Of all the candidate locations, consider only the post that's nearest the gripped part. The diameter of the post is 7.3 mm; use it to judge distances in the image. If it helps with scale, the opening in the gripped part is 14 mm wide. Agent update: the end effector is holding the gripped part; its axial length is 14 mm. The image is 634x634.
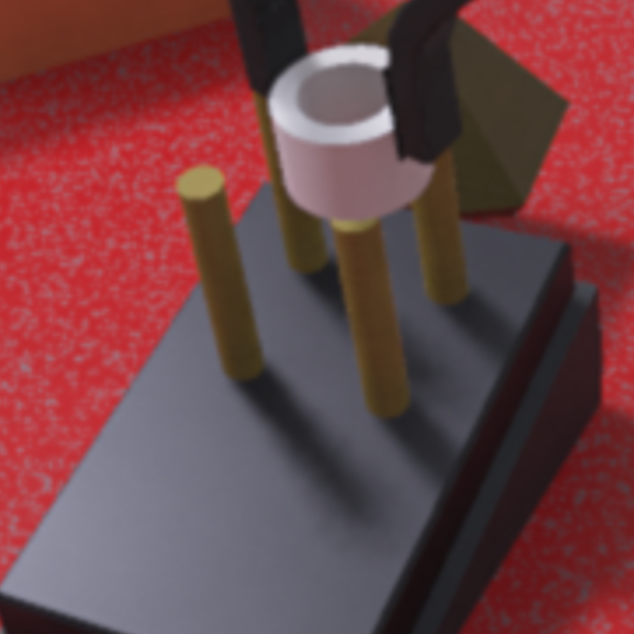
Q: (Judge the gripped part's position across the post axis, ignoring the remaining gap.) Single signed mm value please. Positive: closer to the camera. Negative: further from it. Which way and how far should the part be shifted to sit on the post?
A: -2.0
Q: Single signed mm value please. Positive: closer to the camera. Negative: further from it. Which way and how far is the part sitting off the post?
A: 2.0
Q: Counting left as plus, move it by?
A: 1.7 mm
